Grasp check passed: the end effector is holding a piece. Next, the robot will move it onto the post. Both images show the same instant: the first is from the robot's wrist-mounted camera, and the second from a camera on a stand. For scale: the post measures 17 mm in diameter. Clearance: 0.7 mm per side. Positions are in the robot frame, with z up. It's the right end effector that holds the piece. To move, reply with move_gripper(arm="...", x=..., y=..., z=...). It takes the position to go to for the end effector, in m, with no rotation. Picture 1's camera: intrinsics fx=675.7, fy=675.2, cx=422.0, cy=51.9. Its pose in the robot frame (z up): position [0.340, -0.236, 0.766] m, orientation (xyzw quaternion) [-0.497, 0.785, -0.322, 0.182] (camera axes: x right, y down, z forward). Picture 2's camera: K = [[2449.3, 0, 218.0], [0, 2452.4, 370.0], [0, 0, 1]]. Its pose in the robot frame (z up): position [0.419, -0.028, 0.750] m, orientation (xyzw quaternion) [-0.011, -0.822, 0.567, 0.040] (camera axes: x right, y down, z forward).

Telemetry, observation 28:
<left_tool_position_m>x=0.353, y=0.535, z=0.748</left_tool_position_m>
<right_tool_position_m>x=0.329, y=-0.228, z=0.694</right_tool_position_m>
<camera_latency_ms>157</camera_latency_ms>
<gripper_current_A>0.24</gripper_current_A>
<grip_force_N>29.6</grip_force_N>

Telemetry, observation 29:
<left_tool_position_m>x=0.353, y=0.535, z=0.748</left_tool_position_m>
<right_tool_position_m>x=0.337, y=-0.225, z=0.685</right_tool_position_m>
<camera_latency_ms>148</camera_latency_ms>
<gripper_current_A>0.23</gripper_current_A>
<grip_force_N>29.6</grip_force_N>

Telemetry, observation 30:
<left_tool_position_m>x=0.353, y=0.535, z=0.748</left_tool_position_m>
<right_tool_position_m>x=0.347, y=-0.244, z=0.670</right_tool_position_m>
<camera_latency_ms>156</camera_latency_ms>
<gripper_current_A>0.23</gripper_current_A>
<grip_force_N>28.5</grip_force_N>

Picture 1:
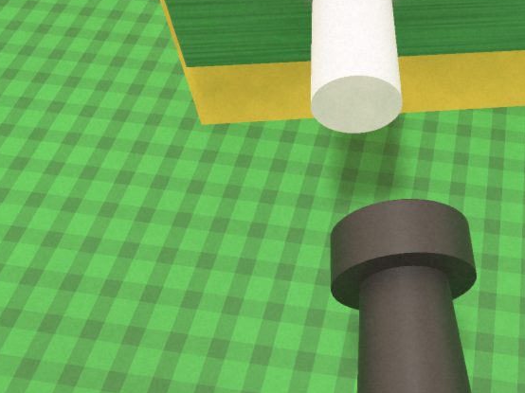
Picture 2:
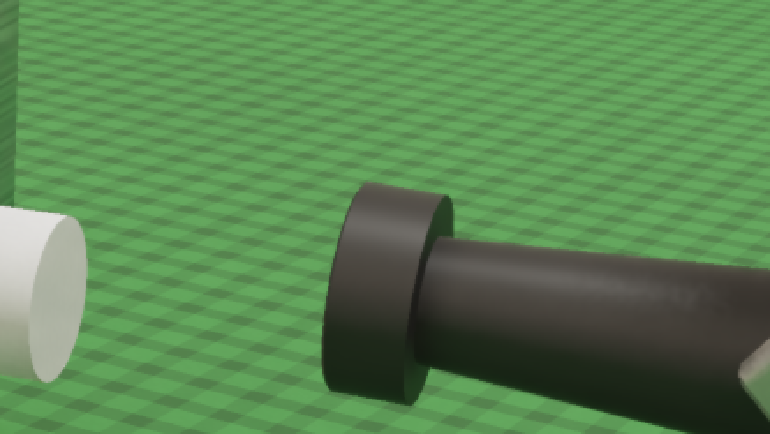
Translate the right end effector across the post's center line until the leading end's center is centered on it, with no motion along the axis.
move_gripper(arm="right", x=0.349, y=-0.239, z=0.666)
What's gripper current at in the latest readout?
0.23 A
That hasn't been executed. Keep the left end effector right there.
move_gripper(arm="left", x=0.353, y=0.535, z=0.748)
